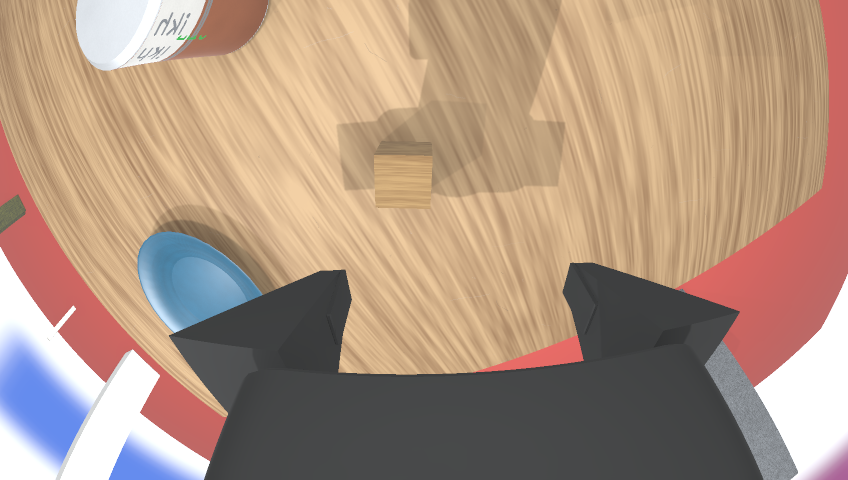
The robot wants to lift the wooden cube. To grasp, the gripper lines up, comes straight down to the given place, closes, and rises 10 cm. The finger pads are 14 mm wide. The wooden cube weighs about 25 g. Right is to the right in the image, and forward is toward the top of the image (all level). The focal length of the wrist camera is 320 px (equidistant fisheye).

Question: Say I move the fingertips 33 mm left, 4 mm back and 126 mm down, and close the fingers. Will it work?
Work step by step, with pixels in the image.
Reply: Open fingertips: [341, 174] and [450, 169]
Their height above the table: 6 mm
Way in: clear.
The fingers overlap it by 29 mm from their tips.
Width at the pads: 34 mm
Once gripped, the pads press on it head-on.
Weight: about 25 g
Center of mass: [404, 173], 2 mm horizontally from the middle of where it's gripped
The pads can hold that.
Answer: Yes.
